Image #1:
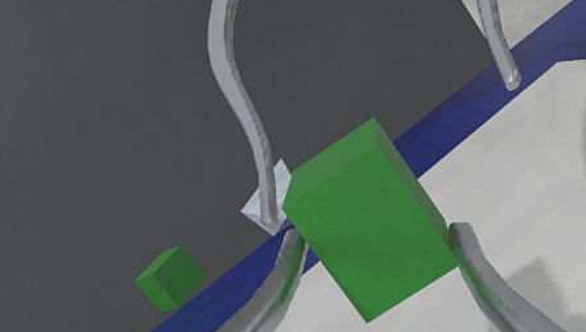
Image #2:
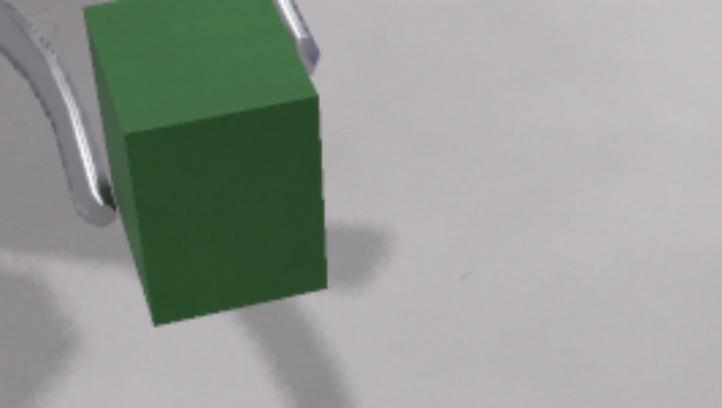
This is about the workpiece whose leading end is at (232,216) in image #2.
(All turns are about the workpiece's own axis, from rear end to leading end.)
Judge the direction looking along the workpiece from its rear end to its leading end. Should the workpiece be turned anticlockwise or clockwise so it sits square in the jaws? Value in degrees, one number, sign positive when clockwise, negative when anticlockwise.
32

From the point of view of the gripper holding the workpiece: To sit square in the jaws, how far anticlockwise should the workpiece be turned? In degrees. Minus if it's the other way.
-32

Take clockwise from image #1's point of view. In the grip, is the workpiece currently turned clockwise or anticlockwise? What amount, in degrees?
Anticlockwise, 32°

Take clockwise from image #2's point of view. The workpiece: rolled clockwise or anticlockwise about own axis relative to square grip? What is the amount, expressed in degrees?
Clockwise, 32°
